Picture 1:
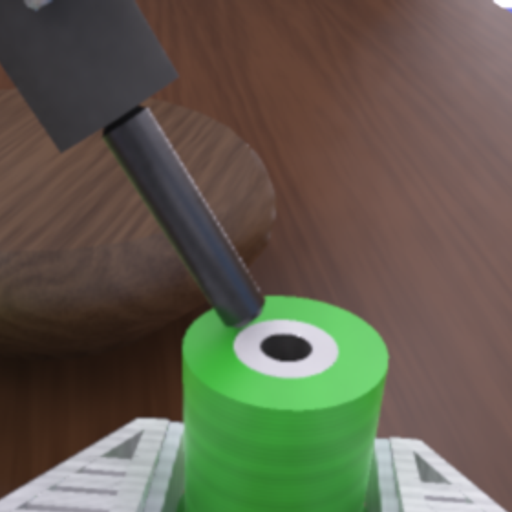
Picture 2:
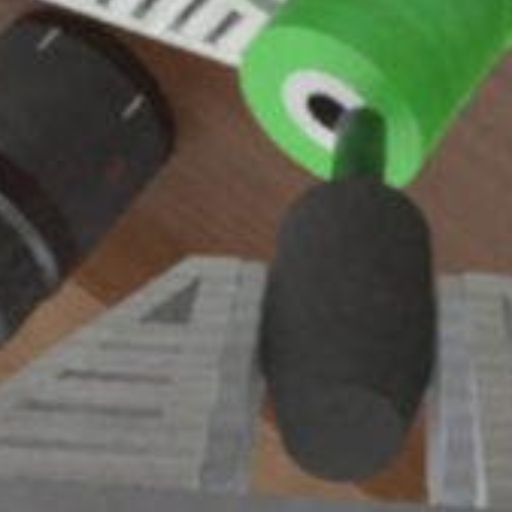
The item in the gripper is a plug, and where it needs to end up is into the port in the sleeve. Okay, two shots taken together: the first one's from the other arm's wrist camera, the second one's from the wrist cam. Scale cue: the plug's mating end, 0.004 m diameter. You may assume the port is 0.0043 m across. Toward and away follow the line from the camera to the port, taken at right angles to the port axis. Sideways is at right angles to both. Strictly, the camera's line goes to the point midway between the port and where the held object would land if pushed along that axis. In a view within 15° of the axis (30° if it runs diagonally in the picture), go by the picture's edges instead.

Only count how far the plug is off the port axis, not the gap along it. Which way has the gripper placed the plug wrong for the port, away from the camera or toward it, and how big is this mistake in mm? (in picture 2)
Toward the camera, 3 mm.
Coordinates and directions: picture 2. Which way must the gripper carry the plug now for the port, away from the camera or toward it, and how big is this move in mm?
Away from the camera, 3 mm.
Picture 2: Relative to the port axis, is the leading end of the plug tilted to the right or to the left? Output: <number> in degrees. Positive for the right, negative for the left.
-13
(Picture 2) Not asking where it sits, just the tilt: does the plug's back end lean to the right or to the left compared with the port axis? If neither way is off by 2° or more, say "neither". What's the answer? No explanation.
right
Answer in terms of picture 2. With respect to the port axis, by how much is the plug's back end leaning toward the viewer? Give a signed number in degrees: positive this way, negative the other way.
+33
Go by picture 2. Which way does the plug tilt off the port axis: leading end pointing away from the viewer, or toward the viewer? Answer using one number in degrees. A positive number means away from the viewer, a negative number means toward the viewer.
+33
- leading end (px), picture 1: (248, 318)
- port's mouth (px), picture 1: (286, 347)
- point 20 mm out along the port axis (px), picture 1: (306, 91)
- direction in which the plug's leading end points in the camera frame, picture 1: [0.50, 0.76, 0.42]
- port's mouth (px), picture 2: (329, 112)
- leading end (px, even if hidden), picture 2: (361, 127)
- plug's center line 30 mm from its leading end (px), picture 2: (347, 349)
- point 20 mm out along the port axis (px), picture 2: (187, 295)
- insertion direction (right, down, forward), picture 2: [0.49, -0.72, 0.49]
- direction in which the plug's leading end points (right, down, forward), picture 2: [0.03, -0.55, 0.83]
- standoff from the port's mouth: 1 mm
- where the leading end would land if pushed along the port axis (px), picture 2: (369, 117)
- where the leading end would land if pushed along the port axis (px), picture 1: (247, 330)
